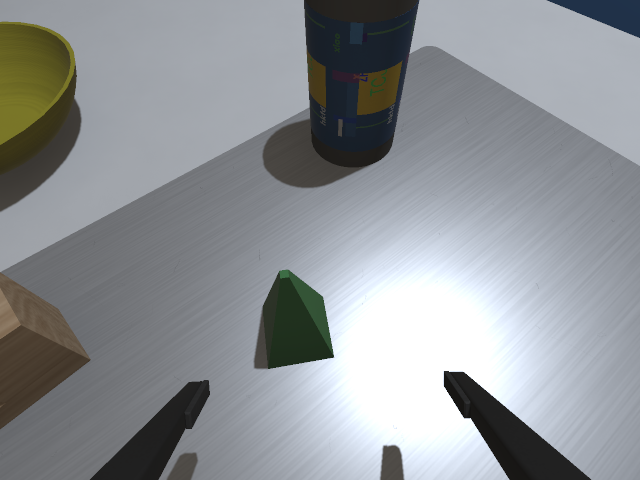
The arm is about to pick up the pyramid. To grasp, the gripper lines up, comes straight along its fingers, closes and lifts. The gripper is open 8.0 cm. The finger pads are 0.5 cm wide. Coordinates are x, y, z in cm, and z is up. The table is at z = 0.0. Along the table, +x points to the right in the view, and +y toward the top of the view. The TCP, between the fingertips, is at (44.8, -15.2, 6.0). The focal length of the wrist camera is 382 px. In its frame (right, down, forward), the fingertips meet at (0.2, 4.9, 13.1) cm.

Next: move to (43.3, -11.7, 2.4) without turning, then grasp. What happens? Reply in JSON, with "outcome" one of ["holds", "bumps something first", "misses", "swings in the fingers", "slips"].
{"outcome": "holds"}
